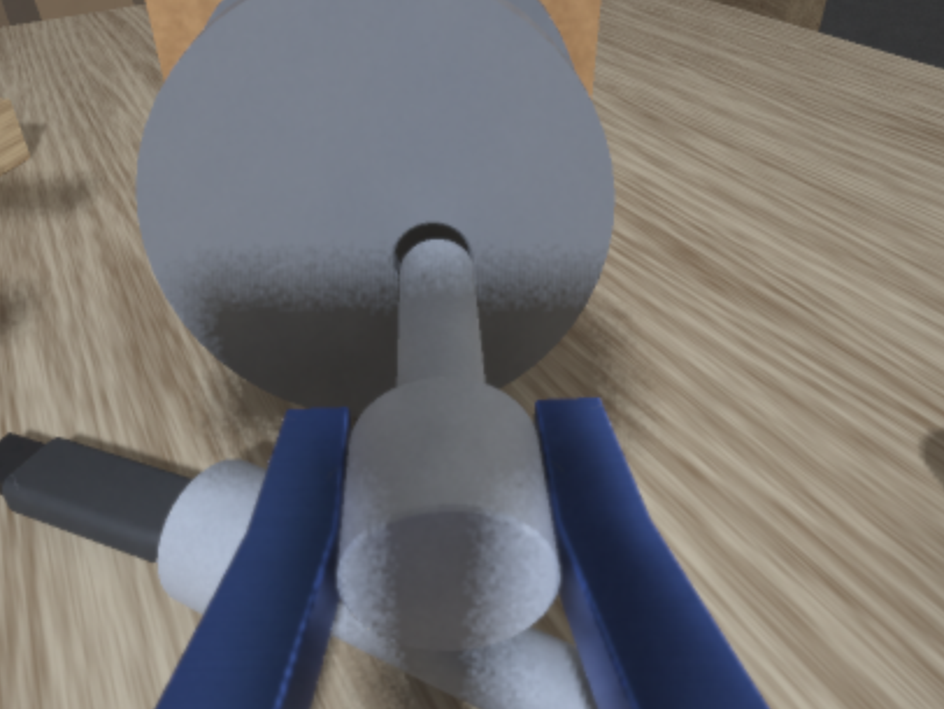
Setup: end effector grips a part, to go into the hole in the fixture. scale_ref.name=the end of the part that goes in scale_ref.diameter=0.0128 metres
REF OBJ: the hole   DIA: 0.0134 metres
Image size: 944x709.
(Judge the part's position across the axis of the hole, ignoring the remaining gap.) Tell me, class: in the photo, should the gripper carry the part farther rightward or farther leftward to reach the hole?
It should carry it farther leftward.
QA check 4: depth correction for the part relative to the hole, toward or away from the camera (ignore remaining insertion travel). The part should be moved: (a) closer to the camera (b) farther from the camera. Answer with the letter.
a
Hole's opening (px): (431, 260)
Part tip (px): (436, 273)
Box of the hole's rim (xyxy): [393, 224, 469, 293]
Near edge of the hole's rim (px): (430, 224)
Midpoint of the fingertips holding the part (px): (442, 431)
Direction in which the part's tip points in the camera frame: [0.02, -0.66, 0.75]
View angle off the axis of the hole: 28°
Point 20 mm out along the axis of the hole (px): (433, 321)
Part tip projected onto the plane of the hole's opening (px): (436, 266)
